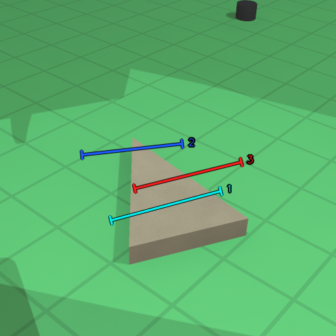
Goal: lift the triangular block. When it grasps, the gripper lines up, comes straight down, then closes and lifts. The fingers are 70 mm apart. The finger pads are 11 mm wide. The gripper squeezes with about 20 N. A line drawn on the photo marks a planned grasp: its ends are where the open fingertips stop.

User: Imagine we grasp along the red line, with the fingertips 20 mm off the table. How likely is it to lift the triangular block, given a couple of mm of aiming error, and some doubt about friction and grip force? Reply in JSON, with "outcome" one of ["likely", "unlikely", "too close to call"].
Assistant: {"outcome": "unlikely"}
